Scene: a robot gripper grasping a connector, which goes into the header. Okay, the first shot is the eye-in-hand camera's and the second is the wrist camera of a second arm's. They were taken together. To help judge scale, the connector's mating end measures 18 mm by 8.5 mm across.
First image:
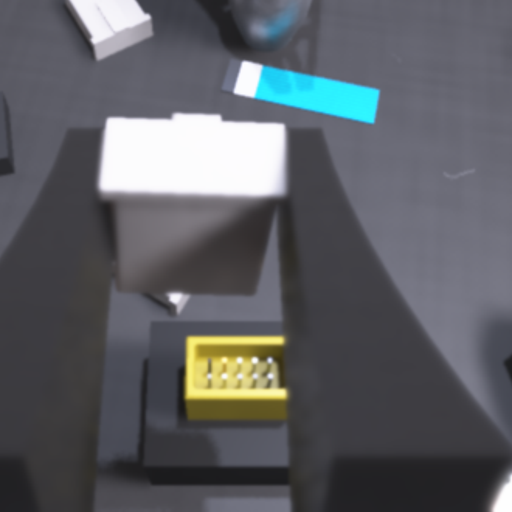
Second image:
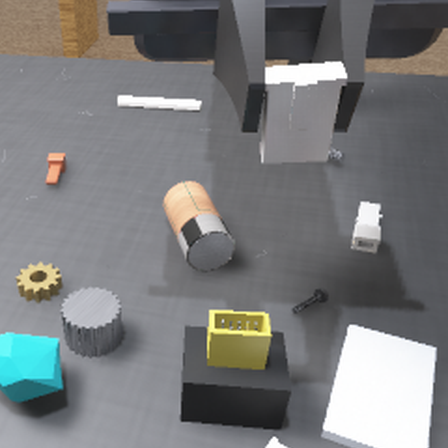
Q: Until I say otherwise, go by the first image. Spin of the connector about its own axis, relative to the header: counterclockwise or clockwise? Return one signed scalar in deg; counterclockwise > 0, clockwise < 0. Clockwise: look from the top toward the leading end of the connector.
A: 0

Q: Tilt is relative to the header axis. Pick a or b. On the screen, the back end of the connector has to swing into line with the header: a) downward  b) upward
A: a

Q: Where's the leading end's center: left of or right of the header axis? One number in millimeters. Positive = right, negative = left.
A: -8

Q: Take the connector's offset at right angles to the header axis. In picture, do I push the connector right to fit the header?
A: Yes

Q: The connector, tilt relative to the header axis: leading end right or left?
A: left

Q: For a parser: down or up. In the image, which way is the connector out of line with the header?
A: down

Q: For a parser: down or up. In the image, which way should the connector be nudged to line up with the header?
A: up
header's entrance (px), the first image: [240, 366]
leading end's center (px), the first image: [187, 264]
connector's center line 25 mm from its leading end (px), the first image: [195, 155]
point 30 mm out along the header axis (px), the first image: [244, 316]
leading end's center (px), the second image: [293, 154]
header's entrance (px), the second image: [240, 322]
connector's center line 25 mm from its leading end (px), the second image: [304, 72]
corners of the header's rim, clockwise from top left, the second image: [214, 312], [264, 315], [266, 332], [214, 329]
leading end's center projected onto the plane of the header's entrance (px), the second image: [262, 314]
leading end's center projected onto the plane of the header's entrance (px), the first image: [196, 391]
